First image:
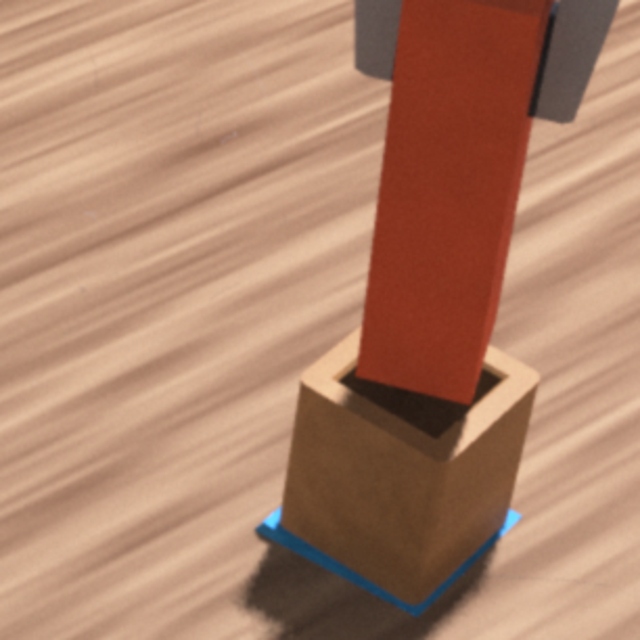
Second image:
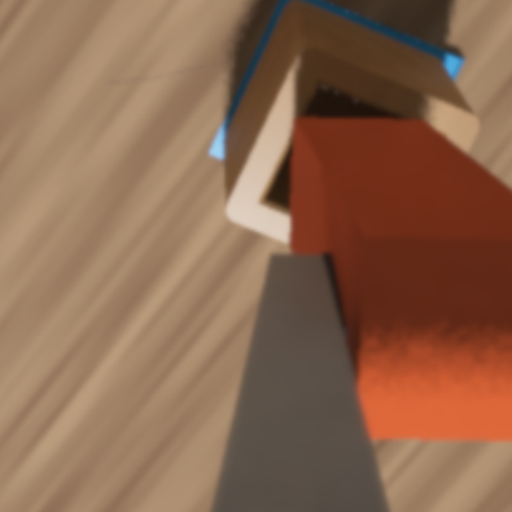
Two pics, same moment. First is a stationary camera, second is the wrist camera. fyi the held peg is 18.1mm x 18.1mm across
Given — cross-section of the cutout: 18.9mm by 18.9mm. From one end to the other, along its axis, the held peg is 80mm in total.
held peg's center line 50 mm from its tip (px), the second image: (411, 263)
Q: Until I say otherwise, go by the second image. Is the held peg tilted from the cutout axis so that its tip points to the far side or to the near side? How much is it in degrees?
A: far side, 9°
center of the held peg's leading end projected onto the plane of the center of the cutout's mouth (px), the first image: (420, 377)
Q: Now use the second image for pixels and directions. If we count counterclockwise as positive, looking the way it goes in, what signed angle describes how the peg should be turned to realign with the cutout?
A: -22°
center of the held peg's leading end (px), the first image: (426, 347)
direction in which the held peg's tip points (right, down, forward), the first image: [-0.07, 0.66, 0.75]
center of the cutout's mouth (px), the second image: (351, 168)
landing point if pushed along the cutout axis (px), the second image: (351, 168)
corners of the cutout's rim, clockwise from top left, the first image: (337, 378), (406, 321), (504, 376), (436, 436)
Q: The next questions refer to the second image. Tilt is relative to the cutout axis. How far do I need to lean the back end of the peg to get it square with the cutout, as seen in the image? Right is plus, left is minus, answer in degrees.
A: -4°
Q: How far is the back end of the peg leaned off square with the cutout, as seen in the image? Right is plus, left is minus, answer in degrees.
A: 4°
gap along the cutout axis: 6.3 mm
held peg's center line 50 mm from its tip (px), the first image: (462, 118)
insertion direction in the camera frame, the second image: [0.03, -0.35, 0.94]
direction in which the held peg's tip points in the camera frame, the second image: [0.02, -0.19, 0.98]
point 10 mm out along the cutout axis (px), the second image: (358, 192)
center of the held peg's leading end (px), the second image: (356, 183)
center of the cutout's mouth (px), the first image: (421, 377)
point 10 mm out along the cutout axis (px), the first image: (430, 328)
